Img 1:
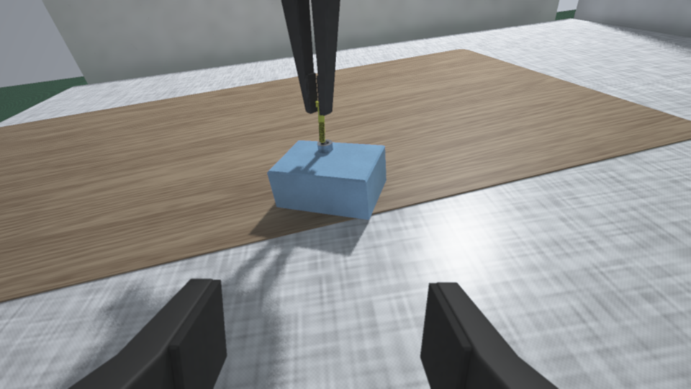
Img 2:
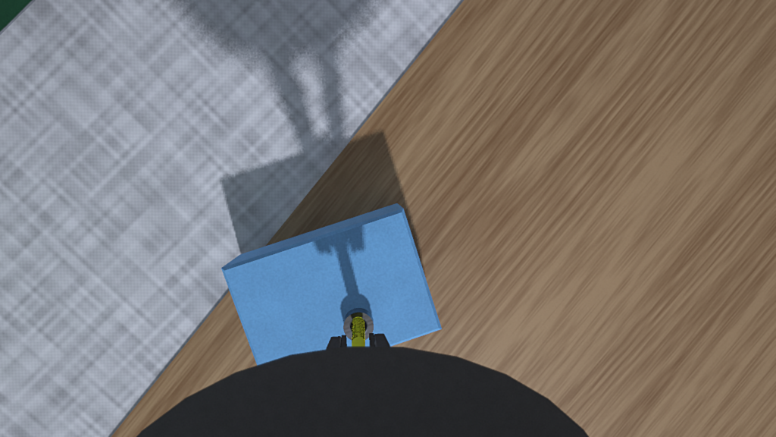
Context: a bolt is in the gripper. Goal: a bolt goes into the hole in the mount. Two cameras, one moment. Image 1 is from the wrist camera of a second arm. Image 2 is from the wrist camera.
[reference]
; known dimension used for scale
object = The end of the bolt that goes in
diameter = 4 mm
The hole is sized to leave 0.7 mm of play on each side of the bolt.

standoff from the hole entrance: 2 mm
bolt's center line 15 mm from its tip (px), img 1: x=321, y=117
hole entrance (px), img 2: x=358, y=327
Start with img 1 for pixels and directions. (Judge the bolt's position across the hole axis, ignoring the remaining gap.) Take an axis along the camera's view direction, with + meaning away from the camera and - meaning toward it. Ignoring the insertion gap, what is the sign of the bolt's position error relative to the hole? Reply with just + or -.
-
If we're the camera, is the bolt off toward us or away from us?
toward us
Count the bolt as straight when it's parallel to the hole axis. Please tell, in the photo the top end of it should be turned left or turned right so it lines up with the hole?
left
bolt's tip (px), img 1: x=322, y=141
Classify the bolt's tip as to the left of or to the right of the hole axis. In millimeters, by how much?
left, 1 mm
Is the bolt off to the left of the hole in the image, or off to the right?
It's off to the left.
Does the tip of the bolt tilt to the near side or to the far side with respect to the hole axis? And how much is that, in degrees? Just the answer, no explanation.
near side, 7°
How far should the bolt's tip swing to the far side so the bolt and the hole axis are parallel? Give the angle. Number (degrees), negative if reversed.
7
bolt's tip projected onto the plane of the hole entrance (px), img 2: x=358, y=320
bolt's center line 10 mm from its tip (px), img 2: x=358, y=338
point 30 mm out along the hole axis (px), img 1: x=317, y=95
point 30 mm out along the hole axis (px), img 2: x=358, y=363
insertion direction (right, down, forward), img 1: [0.10, 0.82, 0.57]
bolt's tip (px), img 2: x=358, y=322
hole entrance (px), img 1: x=324, y=142
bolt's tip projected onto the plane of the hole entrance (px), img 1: x=322, y=144
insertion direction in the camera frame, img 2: [-0.08, -0.10, 0.99]
